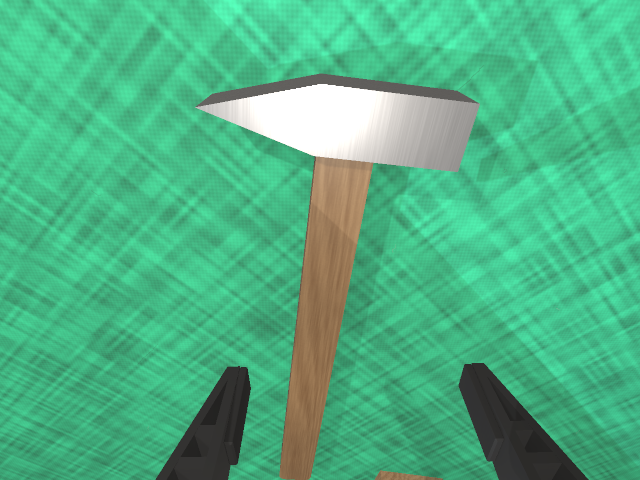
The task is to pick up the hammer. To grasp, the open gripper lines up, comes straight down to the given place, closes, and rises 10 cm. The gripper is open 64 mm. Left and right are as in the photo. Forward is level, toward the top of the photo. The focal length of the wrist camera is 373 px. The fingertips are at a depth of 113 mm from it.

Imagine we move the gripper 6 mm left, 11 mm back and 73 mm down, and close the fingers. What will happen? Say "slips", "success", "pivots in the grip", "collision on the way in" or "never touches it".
pivots in the grip

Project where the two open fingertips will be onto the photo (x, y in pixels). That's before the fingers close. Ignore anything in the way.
(261, 266) and (393, 265)

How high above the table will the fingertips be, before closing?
11 mm
